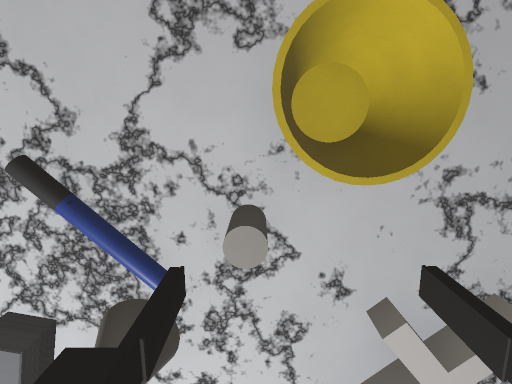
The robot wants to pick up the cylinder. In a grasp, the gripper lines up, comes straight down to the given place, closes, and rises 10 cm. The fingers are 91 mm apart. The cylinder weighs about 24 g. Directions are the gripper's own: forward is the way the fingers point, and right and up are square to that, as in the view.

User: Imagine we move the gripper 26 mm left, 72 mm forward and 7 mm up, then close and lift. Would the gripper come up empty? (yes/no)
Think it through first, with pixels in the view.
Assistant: Open fingertips: [169, 214] and [318, 213]
Their height above the table: 33 mm
Way in: clear.
The fingers overlap it by 19 mm from their tips.
They meet a corner or a slope.
That's too steep for friction to hold.
Answer: yes

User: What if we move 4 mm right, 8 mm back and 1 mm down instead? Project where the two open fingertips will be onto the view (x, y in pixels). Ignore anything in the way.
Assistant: [190, 294] and [440, 293]

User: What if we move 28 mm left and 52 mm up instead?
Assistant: [101, 148] and [355, 146]

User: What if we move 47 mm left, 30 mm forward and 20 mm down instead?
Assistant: [108, 290] and [290, 289]
